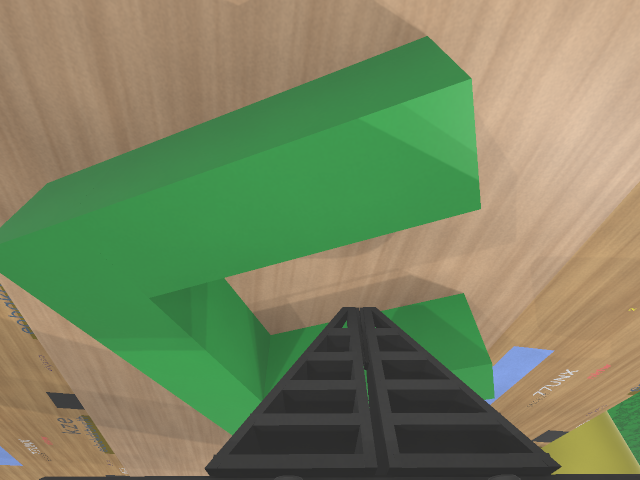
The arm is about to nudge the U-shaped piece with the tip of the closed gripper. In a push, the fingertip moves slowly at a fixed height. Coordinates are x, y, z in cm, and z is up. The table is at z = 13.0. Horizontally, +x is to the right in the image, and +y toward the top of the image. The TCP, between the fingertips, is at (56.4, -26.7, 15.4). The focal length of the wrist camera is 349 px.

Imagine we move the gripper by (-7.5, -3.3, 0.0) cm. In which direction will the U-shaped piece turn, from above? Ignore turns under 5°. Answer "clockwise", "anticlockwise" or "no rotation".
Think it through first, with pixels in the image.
The push goes from (358, 311) to (147, 367).
In the image, it goes mostly left.
The center of mass is at (272, 310). Projected to the push's height, it's at (269, 332).
The push's line passes through the center of mass.
Pushing left, through the center of mass, slides it with almost no turn.
Answer: no rotation

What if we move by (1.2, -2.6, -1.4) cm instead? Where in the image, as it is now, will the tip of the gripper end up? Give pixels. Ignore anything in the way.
(381, 322)
